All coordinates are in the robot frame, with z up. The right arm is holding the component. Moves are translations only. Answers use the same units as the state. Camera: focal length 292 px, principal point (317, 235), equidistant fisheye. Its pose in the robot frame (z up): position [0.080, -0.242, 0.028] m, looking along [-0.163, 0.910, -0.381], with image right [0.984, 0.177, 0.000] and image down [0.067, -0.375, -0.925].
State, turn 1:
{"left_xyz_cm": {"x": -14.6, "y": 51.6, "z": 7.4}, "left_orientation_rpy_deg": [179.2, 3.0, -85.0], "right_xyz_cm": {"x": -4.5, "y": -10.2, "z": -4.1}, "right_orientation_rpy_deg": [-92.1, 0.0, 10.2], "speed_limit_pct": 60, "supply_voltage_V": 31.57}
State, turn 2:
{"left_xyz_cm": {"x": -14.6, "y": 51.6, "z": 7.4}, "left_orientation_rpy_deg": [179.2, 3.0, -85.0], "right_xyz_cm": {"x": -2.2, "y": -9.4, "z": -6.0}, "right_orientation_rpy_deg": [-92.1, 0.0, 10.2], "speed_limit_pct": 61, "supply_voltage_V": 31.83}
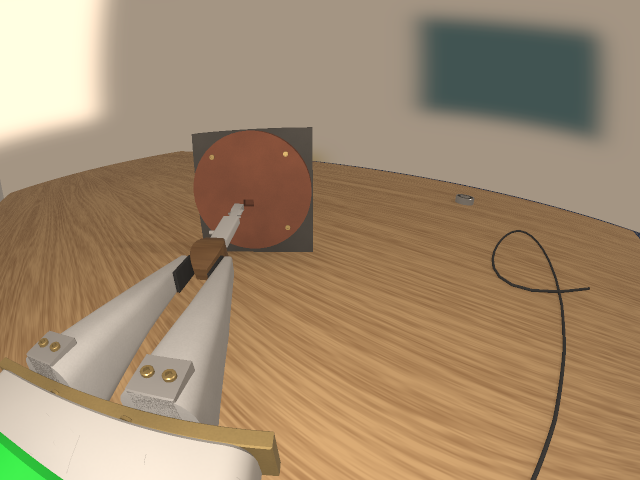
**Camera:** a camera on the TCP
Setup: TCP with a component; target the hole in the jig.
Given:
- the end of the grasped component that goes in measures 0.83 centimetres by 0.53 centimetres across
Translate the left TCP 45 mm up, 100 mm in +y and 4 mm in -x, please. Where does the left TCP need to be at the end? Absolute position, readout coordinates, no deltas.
{"x": -15.0, "y": 61.6, "z": 11.9}
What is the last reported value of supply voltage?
31.83 V
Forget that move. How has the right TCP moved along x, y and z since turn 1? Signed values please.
{"x": 2.3, "y": 0.8, "z": -1.9}
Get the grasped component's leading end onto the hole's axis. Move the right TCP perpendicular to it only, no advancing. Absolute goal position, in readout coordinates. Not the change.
{"x": -1.5, "y": -9.3, "z": -5.9}
